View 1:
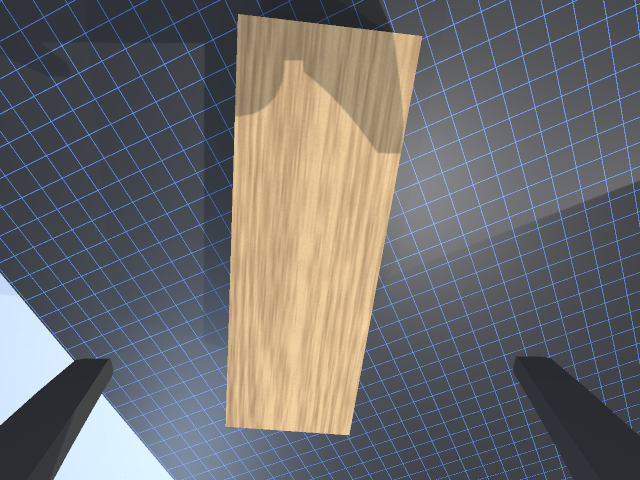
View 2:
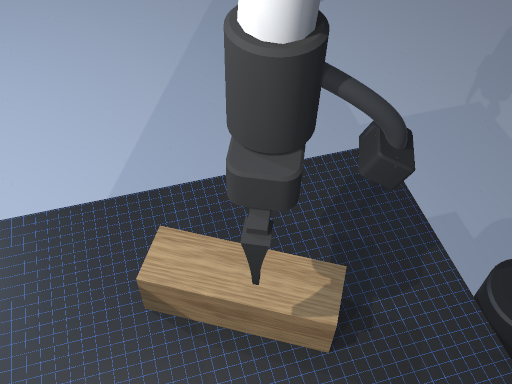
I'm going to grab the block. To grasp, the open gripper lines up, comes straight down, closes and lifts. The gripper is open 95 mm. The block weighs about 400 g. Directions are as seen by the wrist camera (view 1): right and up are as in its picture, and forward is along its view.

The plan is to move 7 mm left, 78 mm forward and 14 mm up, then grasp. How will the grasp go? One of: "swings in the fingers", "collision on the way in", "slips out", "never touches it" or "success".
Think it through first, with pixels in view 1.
Open fingertips: [183, 277] and [416, 276]
Their height above the table: 64 mm
Way in: clear.
Between the pads: nothing. They close 7 mm short of it.
Answer: never touches it

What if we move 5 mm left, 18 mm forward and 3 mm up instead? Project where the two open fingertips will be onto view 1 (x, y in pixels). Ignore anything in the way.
[126, 335] and [469, 334]

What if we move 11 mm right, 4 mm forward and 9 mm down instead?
[163, 397] and [552, 395]
